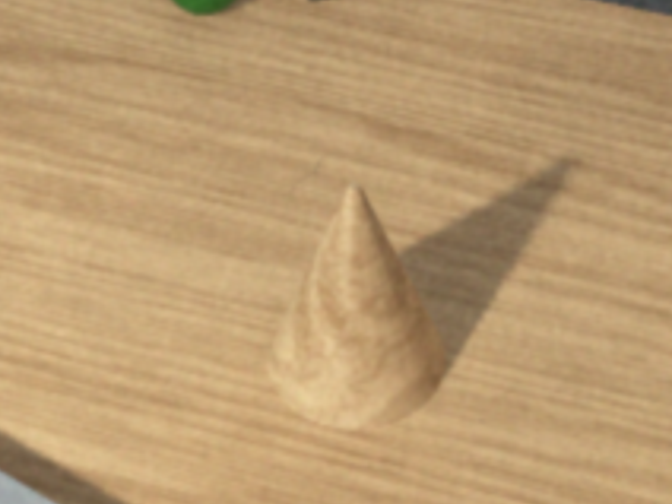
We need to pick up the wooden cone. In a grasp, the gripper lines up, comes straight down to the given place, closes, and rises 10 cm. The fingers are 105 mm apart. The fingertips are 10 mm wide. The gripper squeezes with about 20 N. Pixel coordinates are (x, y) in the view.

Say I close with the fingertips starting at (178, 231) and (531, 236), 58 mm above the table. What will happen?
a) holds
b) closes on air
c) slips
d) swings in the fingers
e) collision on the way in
a
